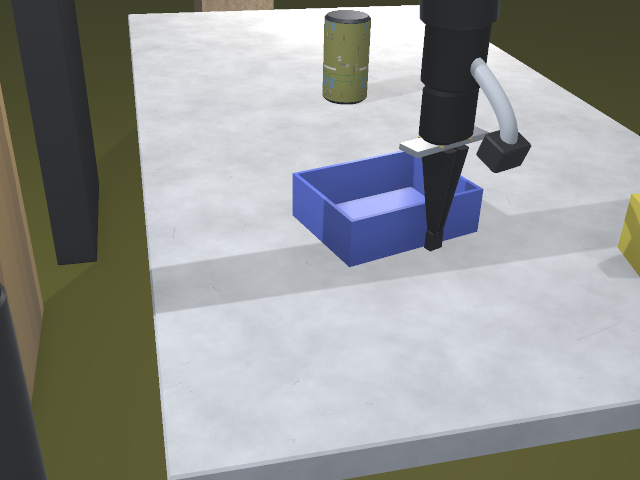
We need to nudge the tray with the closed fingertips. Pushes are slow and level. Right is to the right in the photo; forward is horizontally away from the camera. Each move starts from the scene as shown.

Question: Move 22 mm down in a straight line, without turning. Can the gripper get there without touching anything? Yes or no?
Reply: No

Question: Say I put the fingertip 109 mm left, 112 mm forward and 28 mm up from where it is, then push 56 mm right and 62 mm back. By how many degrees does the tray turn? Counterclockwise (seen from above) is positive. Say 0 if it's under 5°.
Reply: 18

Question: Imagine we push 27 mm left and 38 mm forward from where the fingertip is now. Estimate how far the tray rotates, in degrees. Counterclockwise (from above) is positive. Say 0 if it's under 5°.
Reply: 0

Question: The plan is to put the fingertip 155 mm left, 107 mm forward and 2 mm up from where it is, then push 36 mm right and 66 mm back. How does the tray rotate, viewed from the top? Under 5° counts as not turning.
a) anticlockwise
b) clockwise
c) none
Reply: a

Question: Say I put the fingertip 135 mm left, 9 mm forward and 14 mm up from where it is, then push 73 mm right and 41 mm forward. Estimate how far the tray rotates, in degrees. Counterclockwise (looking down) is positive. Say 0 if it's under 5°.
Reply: 0

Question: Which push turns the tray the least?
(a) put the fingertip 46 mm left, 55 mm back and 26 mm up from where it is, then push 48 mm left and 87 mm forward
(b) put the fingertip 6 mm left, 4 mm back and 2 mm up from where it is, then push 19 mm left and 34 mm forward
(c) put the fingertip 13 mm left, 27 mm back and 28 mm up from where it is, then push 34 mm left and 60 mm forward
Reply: (b)

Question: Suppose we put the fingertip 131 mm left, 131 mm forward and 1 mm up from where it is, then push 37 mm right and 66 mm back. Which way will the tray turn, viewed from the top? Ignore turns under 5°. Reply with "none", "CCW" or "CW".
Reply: CCW

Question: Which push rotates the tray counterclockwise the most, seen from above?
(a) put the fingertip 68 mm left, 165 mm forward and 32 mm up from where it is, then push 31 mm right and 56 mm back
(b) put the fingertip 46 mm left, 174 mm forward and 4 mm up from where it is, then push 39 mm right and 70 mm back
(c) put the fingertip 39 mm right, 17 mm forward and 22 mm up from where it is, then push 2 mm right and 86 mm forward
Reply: (c)

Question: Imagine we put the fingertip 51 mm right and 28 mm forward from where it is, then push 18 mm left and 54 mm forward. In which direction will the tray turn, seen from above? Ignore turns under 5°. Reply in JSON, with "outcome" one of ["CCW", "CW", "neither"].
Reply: {"outcome": "CCW"}
